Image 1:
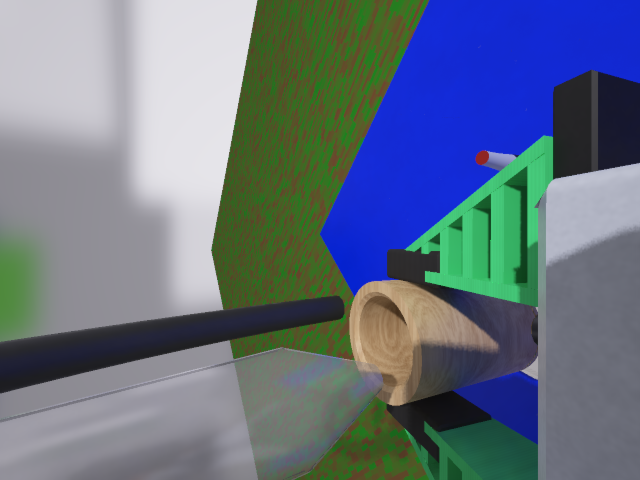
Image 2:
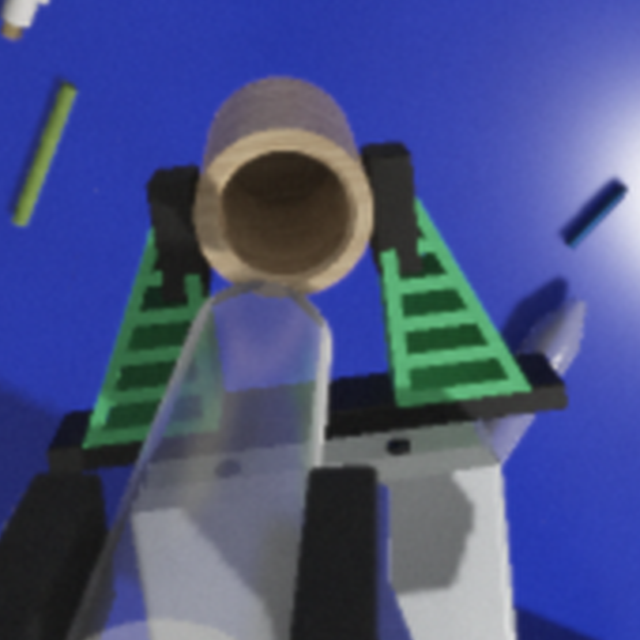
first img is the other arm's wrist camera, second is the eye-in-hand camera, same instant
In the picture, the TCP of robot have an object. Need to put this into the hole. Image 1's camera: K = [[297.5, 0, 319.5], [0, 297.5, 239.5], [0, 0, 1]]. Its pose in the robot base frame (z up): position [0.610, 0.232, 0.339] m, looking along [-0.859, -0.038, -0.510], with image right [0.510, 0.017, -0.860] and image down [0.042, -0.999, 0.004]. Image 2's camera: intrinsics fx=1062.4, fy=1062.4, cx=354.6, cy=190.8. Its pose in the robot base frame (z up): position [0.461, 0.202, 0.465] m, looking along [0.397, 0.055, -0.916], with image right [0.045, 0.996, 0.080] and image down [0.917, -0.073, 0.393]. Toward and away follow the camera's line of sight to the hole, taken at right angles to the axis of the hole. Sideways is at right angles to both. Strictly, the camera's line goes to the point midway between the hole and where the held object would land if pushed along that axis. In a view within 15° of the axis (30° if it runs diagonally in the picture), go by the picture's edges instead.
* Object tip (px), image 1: [375, 376]
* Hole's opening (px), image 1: [379, 340]
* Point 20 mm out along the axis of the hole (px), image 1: [316, 350]
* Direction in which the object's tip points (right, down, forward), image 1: [0.91, -0.09, 0.41]
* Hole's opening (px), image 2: [284, 215]
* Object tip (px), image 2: [272, 296]
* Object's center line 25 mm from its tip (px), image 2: [257, 357]
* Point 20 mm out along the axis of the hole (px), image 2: [286, 252]
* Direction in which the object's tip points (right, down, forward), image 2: [0.02, -0.30, 0.95]
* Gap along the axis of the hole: 10 mm
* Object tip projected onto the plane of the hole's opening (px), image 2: [271, 276]
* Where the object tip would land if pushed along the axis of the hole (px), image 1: [407, 369]
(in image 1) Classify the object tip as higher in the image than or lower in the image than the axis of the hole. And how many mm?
9 mm lower
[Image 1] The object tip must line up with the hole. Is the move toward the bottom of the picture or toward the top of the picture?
Up
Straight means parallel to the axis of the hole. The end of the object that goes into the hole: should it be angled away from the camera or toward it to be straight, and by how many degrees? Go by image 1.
Away from the camera, 3°
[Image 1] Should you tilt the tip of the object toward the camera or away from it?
away
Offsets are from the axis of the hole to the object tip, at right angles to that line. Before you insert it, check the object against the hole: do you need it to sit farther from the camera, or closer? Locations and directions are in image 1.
Farther
